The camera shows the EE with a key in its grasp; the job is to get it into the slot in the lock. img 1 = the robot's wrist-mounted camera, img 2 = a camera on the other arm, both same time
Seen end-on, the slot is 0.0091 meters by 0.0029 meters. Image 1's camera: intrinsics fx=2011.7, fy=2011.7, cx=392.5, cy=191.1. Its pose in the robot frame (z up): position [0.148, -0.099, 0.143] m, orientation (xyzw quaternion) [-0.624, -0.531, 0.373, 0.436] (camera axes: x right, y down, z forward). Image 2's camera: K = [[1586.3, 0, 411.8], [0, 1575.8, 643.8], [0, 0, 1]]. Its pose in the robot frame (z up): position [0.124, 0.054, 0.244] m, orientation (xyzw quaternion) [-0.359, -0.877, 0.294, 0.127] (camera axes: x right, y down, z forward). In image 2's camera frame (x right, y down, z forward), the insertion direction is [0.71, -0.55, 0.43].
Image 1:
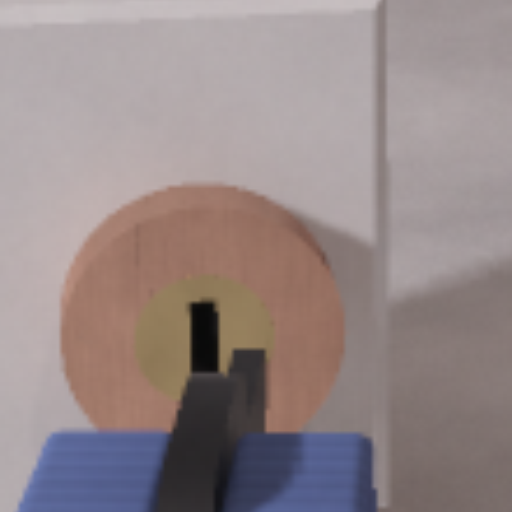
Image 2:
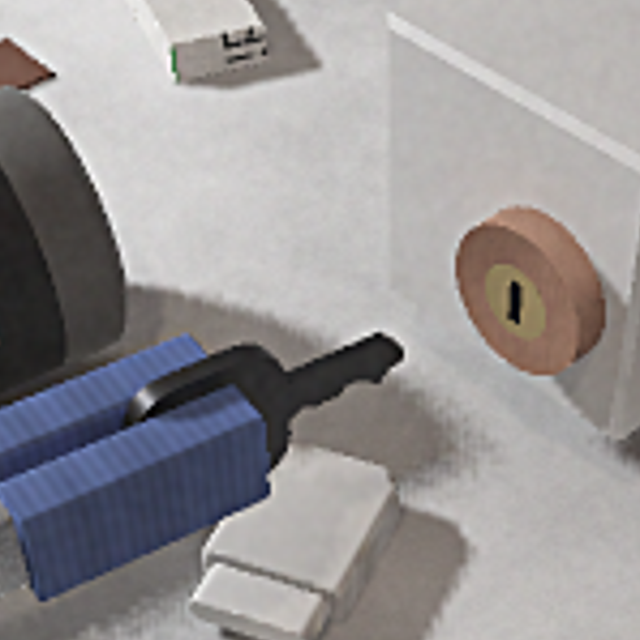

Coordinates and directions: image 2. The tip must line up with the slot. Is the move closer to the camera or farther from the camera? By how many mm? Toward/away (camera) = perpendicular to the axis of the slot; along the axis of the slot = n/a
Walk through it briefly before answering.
Image 2: tip at (399, 349), slot at (515, 302)
Image 1: tip at (253, 380), slot at (204, 340)
Let g be the gap along the axis, d the offset away from image 2's camera, and s the offset downward in image 2
s ≈ -4.1 mm
In image 2 it looks 20.1 mm out along the axis: 0.81 g + 0.59 d + 0.01 s = 20.1
In image 1 it looks 3.6 mm across the axis (right is positive): -0.7 d + 0.71 s = 3.6
Solving: g = 31.6 mm, d = -9.3 mm
Answer: Farther, 9.3 mm

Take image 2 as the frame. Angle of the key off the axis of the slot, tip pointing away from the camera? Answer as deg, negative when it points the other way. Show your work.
If it were straight, the key would be seen about 58° from end-on
It's seen about 65° from end-on
Its tail end leans 65 - 58 = 7° farther from the camera, so its tip points closer to the camera
Answer: -7

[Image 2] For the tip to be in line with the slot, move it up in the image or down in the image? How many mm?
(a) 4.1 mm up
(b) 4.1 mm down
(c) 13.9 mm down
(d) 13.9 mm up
b

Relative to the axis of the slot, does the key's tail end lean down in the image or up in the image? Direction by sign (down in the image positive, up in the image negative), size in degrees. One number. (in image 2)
-9
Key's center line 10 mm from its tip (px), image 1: (242, 429)
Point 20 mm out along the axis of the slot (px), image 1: (219, 424)
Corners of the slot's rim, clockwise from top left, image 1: (189, 301), (217, 300), (219, 378), (192, 380)
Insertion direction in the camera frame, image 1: [-0.16, -0.34, 0.93]
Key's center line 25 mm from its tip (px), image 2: (269, 406)
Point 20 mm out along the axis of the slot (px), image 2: (436, 354)
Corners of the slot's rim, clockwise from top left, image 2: (510, 278), (523, 286), (519, 325), (507, 317)
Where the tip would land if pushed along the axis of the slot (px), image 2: (529, 264)
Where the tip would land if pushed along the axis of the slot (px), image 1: (224, 252)
